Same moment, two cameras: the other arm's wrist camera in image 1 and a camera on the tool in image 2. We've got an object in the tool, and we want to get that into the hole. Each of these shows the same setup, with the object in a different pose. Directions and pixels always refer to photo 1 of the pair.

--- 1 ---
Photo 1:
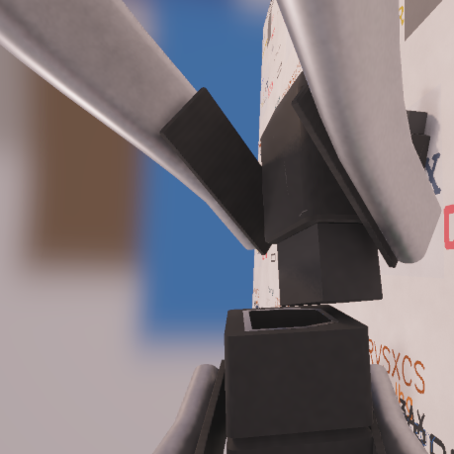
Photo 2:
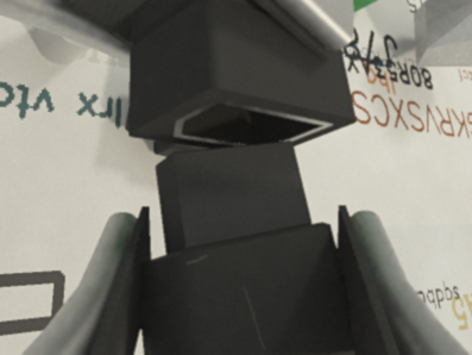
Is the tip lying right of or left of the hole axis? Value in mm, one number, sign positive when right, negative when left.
9
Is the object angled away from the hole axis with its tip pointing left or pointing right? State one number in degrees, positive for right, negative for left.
1.6
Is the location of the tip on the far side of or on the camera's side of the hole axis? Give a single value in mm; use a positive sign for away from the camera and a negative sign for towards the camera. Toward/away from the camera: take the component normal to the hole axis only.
3
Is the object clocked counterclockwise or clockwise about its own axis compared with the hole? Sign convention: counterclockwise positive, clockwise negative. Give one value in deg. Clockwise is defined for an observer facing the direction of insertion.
13.5
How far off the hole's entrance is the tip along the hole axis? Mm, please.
2 mm

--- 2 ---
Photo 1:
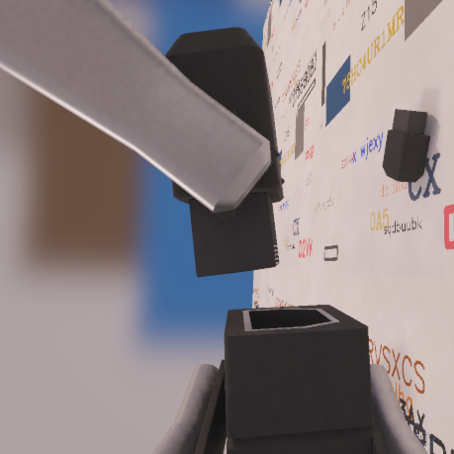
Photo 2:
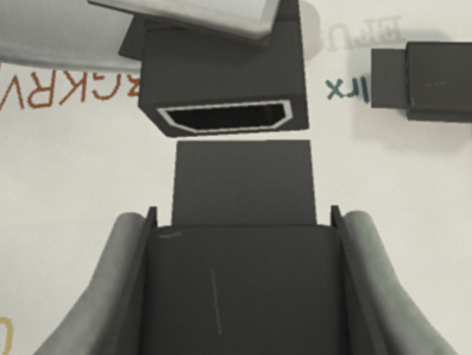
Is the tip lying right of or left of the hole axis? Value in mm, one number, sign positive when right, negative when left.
-8
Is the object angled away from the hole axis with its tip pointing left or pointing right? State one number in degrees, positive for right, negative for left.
4.8
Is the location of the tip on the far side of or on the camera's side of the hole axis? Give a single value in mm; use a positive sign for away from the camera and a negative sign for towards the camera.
3
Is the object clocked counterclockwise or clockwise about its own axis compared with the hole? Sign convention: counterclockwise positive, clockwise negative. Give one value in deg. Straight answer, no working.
-8.0
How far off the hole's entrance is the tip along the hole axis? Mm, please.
9 mm

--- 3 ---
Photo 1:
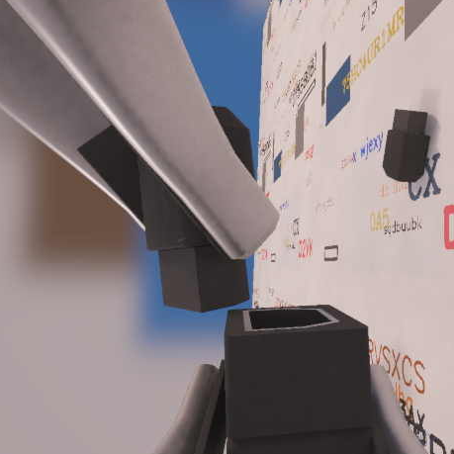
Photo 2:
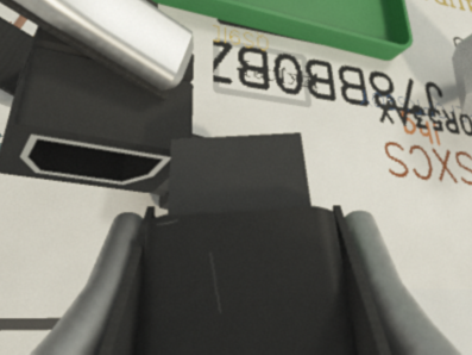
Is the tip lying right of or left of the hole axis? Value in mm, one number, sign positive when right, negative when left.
-17
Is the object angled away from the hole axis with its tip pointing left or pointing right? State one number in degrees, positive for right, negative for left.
5.0
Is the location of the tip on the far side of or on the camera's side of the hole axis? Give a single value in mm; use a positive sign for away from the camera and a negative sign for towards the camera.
22
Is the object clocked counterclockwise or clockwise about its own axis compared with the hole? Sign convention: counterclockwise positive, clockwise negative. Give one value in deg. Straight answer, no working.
28.5
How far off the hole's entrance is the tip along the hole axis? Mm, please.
1 mm

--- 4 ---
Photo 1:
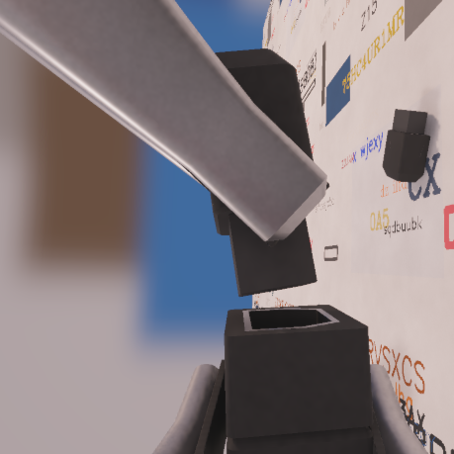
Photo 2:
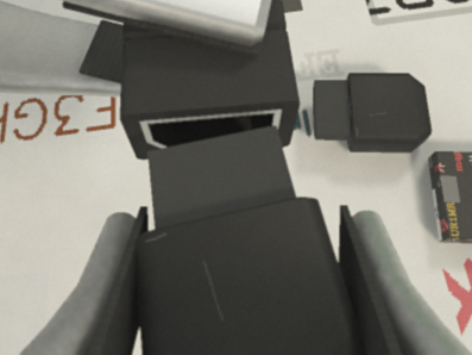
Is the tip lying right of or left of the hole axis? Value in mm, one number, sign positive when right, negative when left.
-2
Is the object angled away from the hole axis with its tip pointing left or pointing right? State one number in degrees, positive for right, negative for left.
7.7
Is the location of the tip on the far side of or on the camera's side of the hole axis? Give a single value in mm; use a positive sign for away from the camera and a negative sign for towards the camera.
0
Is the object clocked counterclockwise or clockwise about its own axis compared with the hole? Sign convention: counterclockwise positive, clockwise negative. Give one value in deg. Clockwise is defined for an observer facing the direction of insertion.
1.2
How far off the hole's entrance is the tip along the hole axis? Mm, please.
5 mm

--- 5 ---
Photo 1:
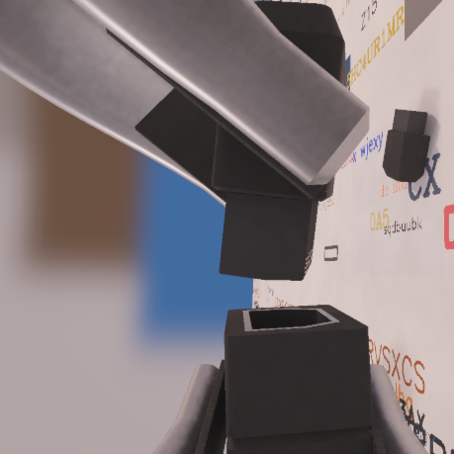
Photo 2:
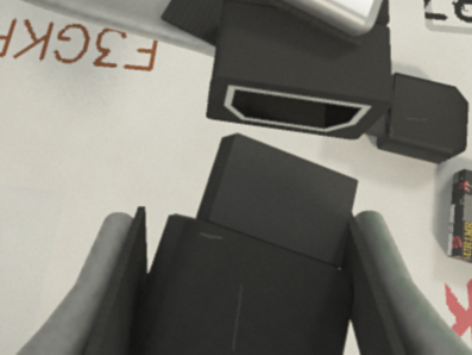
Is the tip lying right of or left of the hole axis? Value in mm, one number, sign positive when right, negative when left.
-3
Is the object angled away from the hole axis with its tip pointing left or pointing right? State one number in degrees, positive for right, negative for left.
-8.1
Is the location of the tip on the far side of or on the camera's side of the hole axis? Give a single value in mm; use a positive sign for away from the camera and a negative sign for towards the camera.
-2
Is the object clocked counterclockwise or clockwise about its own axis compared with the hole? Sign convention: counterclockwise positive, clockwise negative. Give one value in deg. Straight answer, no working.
-14.6
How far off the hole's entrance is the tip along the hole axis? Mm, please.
10 mm
